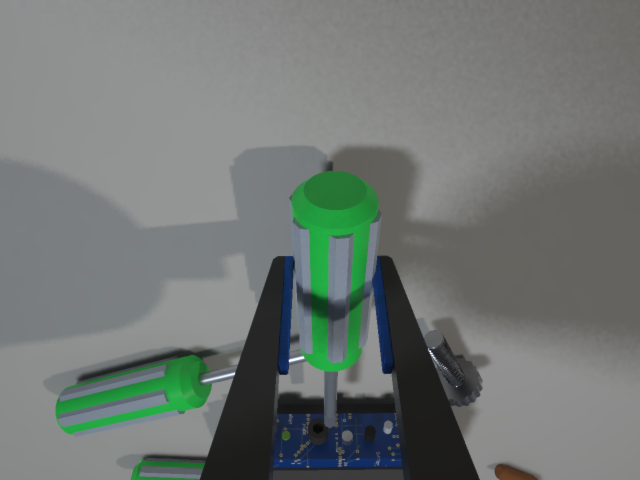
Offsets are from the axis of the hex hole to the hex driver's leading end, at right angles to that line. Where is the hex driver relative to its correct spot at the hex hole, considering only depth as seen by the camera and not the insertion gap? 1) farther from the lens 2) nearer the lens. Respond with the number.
2

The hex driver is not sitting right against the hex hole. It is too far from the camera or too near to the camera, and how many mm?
Too near to the camera, by 2 mm.

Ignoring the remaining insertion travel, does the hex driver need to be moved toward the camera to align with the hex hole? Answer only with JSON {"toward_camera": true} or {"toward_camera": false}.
{"toward_camera": false}

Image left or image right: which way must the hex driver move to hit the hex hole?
Image left

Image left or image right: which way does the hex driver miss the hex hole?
Image right
